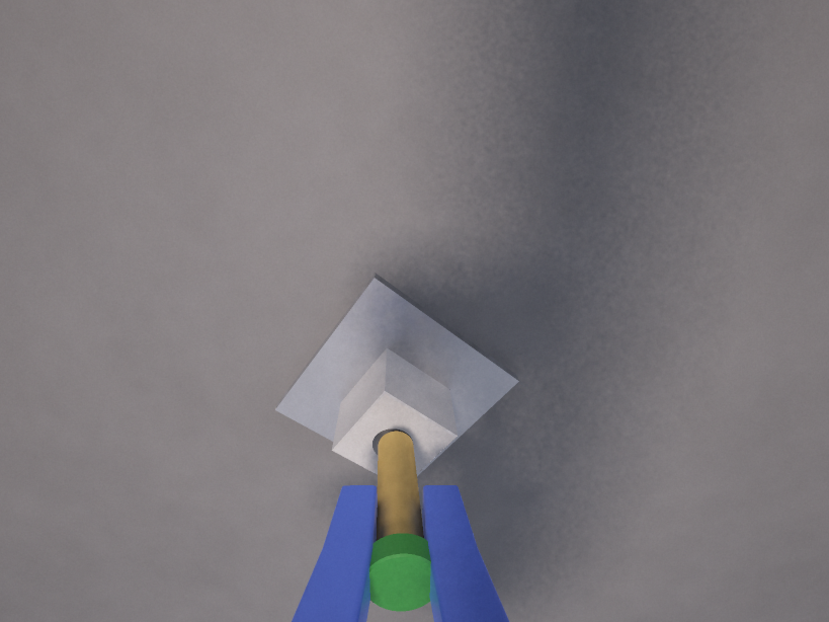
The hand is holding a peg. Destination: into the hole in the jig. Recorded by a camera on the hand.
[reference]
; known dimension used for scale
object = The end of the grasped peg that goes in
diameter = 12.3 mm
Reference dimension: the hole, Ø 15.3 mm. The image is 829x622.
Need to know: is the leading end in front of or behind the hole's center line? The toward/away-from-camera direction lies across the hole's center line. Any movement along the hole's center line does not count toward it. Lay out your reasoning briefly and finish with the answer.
Leading end at (395, 445), hole at (392, 444)
Gap along the axis ≈ 7.4 mm
Pushed straight in, it lands at (395, 431)
Its miss has a component of 13.5 px toward the viewer
Scale that way ≈ 2.1 px/mm
Offset = 13.5 / 2.1 = 6.4 mm
=> In front

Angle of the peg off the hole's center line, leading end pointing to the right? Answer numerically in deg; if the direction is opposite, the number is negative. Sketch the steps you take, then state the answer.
Leading end at (395, 445)
50 mm back along its center line: (401, 555)
If it were straight, that would be at (394, 576)
The difference has a component of 6.1 px to the right
At about 4.02 px/mm, that's 6.1 / 4.02 = 1.5 mm
Its tail end leans asin(1.5 / 50) = 2° that way, so its leading end points to the left
=> -2

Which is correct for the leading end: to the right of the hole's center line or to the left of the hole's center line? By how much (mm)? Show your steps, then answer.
Leading end at (395, 445), hole at (392, 444)
Gap along the axis ≈ 7.4 mm
Pushed straight in, it lands at (395, 431)
Its miss has a component of 2.9 px to the right
Scale that way ≈ 2.72 px/mm
Offset = 2.9 / 2.72 = 1.1 mm
=> 1.1 mm right

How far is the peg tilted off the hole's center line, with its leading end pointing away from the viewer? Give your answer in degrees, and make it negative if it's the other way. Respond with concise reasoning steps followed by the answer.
If it were straight, the peg would be seen about 41° from end-on
It's seen about 32° from end-on
Its tail end leans 41 - 32 = 9° toward the viewer, so its leading end points away from the viewer
=> 9

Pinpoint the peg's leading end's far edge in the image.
(395, 457)

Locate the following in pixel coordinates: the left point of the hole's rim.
(372, 444)

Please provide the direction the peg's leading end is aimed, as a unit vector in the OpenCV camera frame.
[-0.04, -0.40, 0.91]

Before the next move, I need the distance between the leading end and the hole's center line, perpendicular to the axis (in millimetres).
6.5
